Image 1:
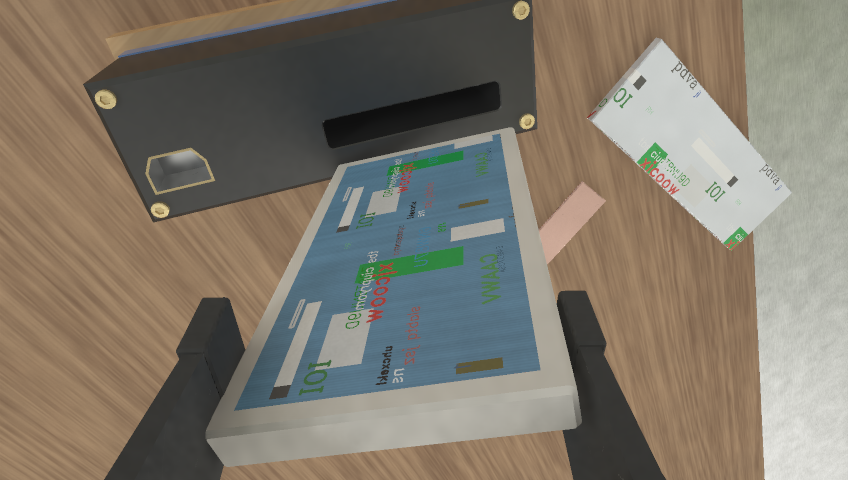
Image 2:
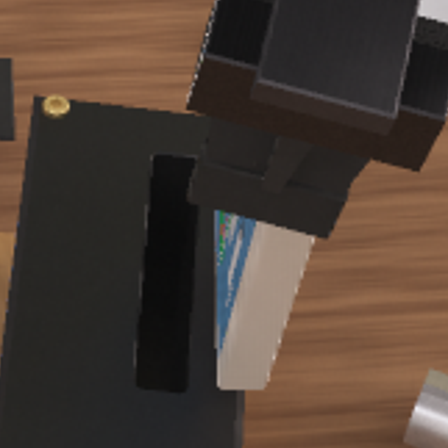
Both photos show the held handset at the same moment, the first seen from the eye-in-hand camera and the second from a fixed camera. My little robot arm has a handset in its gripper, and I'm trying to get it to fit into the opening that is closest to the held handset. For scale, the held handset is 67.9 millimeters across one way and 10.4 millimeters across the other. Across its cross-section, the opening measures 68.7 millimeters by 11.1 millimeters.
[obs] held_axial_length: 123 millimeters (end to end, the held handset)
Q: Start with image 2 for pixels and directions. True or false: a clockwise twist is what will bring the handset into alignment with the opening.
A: True
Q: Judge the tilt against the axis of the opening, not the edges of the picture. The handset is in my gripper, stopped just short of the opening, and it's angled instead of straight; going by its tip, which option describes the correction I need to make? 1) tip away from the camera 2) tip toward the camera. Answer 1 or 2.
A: 2
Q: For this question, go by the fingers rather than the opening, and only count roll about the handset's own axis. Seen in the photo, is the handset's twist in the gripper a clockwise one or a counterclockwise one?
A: It's a counterclockwise twist.
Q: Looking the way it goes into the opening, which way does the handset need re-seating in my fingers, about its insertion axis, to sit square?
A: Clockwise
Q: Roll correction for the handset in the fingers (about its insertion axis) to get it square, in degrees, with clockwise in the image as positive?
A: 13°
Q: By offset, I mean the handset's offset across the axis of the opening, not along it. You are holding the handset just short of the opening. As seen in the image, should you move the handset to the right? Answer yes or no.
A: No
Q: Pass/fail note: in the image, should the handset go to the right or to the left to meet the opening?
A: To the left
